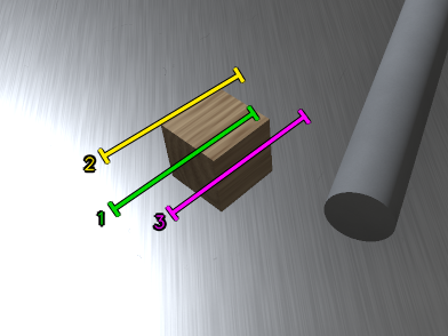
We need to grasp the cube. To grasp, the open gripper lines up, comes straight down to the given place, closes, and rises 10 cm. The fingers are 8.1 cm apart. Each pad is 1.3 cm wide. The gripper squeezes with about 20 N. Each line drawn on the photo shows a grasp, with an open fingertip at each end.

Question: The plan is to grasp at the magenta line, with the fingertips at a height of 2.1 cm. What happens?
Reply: It's held firmly, and lifts cleanly.
